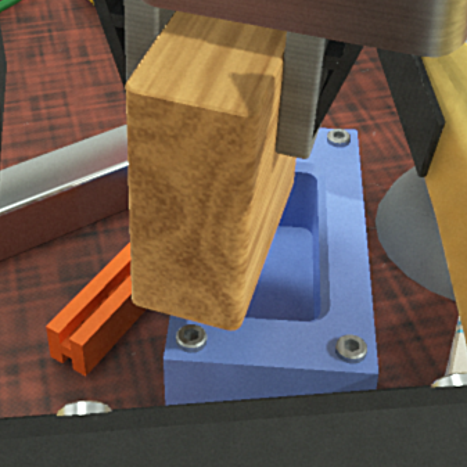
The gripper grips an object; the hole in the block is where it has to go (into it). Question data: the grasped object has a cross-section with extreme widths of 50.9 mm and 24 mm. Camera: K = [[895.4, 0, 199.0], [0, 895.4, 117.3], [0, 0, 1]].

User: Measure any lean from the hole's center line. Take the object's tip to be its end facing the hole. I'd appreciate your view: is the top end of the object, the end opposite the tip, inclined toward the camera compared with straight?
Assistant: Yes

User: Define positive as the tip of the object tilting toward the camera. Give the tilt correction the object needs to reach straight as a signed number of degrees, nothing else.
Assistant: 2

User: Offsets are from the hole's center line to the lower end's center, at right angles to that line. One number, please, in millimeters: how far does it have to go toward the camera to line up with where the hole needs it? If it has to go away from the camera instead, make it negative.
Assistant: -15 mm

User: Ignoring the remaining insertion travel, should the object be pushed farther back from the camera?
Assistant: Yes.

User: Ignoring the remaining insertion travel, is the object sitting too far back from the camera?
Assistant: No.

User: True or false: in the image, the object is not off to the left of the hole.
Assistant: False

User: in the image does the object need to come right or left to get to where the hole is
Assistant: right

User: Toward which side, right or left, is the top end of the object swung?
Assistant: right

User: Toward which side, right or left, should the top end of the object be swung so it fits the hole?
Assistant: left

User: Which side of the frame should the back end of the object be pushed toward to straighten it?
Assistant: Left

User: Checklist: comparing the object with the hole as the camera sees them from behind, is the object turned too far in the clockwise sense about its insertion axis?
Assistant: Yes
